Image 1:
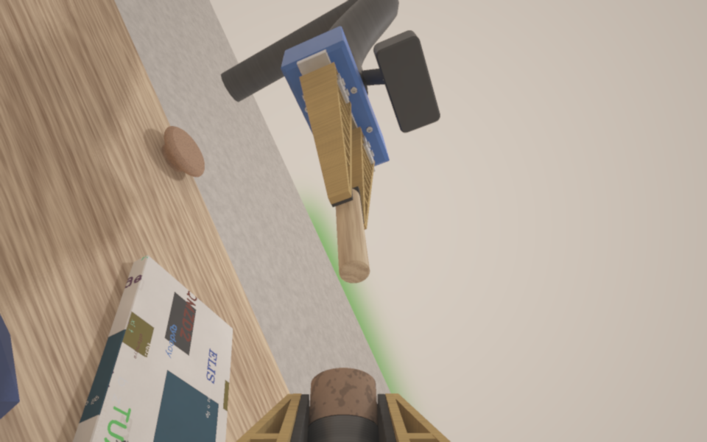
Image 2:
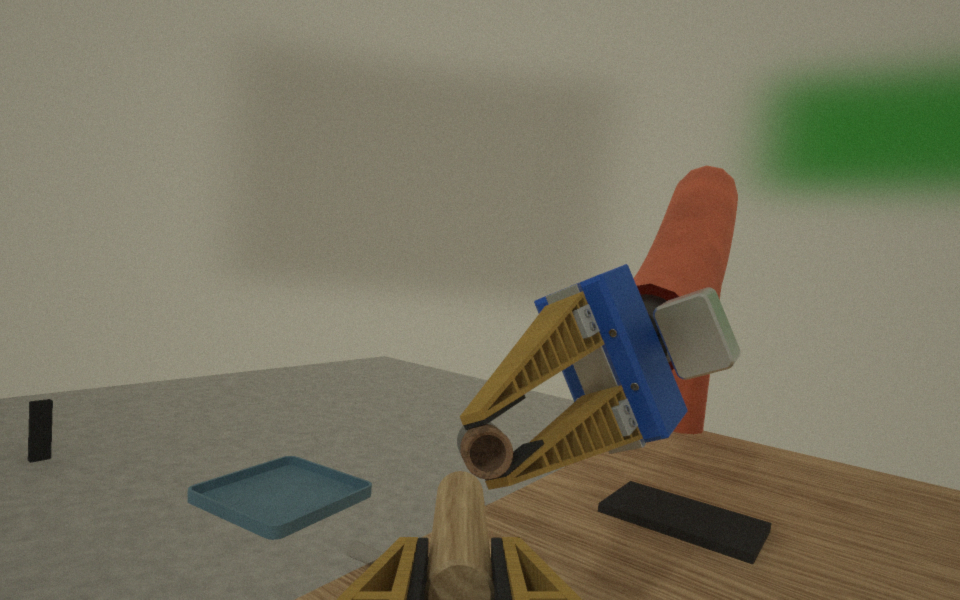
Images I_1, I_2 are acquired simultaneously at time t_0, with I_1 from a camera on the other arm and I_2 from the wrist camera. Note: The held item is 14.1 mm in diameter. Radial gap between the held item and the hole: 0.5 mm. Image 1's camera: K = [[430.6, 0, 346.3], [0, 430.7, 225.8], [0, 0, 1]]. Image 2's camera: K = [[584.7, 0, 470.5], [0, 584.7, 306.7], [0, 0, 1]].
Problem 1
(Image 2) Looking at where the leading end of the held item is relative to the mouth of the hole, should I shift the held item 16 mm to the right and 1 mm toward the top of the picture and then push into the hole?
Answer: No. Tilt the held item's back end 4.7° to the right and 4.7° toward the top of the picture, pivoting on its leading end. Then make that move, and slide it straight in.

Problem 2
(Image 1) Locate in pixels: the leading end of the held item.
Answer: (354,273)

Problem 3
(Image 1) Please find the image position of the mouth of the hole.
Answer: (343,383)

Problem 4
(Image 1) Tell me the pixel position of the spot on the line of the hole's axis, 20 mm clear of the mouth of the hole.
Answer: (343,330)

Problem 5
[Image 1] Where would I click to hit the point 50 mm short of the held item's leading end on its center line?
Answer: (348,210)

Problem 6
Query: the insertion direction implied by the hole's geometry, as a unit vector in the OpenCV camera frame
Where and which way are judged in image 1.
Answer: [0.00, 0.68, -0.74]

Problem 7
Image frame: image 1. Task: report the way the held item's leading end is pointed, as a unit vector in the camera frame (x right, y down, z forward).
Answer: [0.05, 0.59, -0.80]

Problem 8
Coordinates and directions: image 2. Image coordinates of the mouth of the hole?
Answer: (488,453)

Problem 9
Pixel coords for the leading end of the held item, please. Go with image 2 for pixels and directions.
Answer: (460,493)

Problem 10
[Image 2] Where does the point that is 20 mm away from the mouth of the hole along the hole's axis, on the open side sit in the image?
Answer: (495,462)

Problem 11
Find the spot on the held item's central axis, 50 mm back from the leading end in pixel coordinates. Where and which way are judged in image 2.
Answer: (459,566)

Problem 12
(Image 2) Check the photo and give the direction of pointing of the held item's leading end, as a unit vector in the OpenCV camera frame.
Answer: [-0.02, -0.01, 1.00]

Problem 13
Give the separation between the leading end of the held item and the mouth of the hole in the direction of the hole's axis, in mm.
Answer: 61 mm

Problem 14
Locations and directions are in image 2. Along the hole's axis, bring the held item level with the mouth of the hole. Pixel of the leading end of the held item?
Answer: (448,457)

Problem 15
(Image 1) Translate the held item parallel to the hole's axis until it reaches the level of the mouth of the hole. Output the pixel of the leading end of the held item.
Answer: (357,405)

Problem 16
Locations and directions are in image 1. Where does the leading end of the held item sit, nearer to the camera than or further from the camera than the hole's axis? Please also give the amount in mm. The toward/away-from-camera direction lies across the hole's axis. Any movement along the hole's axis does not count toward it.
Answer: further, 16 mm

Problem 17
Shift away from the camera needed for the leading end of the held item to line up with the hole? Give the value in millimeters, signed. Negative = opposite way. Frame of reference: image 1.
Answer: -16
